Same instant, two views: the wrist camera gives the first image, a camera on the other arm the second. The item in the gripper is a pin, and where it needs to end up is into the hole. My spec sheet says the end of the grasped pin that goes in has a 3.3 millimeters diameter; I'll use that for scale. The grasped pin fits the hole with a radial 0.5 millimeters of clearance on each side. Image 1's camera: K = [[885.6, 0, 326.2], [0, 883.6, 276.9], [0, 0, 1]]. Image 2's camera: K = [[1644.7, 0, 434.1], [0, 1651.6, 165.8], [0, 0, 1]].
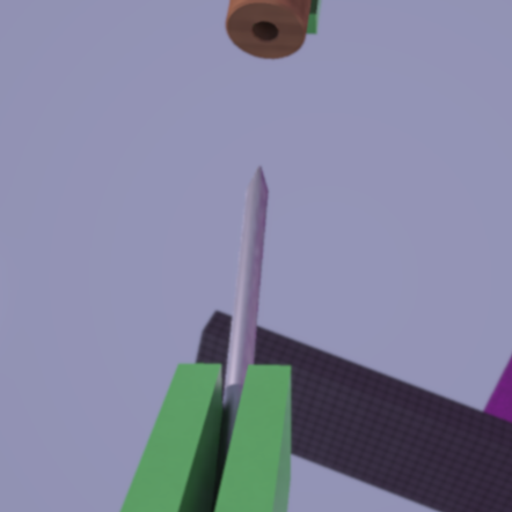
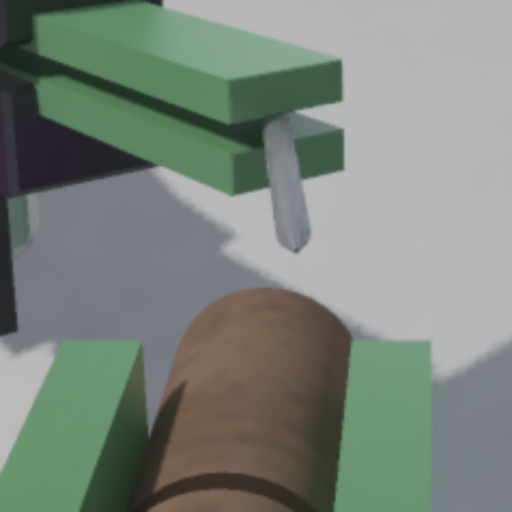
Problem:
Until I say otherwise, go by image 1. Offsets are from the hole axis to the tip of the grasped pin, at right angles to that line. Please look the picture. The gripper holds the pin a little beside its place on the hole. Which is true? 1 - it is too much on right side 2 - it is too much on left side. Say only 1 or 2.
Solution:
1
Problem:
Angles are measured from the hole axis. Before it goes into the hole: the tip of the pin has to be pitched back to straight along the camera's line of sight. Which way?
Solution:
Toward the lens
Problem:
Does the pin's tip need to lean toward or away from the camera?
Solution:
It needs to lean toward the camera.
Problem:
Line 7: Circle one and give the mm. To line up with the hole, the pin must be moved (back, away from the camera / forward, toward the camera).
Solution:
Back, away from the camera, 0.8 mm
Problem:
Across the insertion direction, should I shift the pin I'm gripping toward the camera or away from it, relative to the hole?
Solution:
I should shift it away from the camera.
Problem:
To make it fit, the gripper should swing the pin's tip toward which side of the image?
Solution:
Right
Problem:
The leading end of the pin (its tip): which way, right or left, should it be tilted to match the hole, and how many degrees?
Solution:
Right, 2°
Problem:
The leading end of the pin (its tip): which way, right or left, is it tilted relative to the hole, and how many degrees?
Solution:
Left, 2°
